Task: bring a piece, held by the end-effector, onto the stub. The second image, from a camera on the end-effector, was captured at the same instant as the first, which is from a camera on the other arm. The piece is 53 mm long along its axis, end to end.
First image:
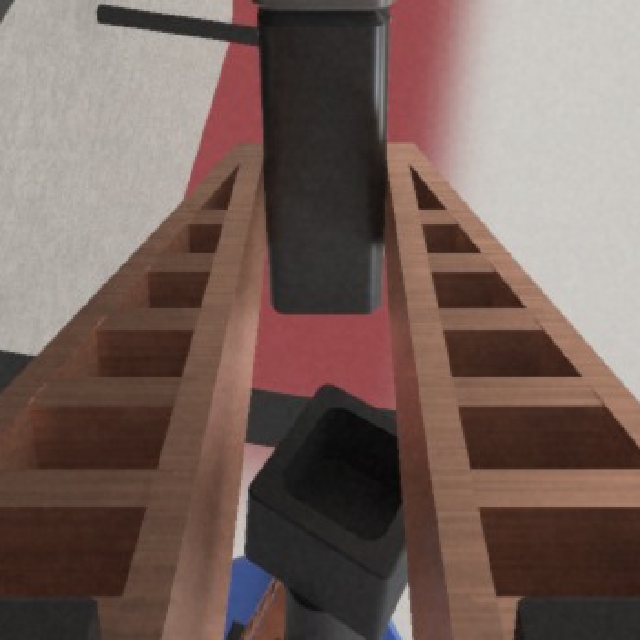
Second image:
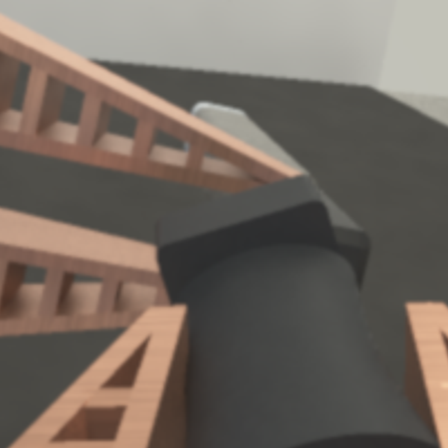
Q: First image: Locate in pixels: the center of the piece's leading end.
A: (353, 468)
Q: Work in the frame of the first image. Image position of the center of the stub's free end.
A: (326, 284)
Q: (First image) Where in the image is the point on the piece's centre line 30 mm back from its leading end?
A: (333, 617)
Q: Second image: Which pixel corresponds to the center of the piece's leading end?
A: (253, 267)
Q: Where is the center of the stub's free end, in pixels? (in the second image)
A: (320, 274)
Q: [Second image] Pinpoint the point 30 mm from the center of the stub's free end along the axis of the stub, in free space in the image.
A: (375, 347)
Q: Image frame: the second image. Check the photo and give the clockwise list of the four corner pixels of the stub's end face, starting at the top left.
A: (295, 234), (361, 247), (345, 313), (279, 301)
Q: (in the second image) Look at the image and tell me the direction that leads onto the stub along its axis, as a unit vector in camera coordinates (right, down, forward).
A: [-0.17, -0.14, 0.97]
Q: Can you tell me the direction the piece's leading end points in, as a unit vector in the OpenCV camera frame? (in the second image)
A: [-0.12, -0.21, 0.97]
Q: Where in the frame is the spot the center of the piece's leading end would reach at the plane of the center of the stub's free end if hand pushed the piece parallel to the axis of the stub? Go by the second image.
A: (236, 234)
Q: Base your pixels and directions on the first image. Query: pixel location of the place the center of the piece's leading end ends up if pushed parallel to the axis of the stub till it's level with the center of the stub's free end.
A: (354, 370)
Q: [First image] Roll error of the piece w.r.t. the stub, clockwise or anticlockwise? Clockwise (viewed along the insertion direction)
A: anticlockwise
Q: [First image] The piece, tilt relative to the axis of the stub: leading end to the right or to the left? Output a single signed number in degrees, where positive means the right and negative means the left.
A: +5
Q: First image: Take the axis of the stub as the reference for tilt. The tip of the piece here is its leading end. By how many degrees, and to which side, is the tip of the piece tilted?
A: 5° to the right
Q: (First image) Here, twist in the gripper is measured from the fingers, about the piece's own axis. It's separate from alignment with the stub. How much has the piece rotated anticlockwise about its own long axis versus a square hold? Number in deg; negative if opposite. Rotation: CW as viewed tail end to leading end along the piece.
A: +14
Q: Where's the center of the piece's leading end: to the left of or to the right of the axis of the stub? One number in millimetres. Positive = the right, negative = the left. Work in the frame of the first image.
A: +3
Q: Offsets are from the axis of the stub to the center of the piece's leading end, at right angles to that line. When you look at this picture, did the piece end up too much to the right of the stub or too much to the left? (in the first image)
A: right
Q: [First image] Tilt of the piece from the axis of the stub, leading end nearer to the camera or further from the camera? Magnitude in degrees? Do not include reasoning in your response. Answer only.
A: further, 2°
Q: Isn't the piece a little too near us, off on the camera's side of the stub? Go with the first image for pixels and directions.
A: Yes
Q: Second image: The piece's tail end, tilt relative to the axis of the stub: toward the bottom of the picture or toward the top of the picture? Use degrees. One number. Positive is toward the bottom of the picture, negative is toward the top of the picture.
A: +4
